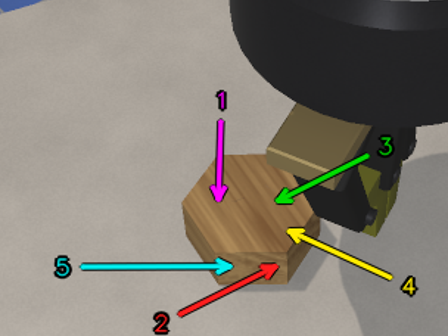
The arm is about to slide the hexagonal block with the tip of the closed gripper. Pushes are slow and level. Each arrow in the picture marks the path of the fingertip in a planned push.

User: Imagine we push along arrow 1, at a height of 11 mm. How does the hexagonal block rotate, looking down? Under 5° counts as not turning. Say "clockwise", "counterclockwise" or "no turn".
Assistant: counterclockwise
